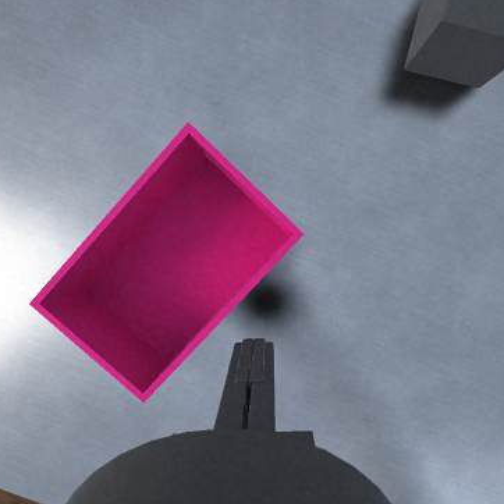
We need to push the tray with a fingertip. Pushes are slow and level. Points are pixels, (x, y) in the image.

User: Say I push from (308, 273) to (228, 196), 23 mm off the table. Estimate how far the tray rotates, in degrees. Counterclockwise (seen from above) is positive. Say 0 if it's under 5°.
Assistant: 33
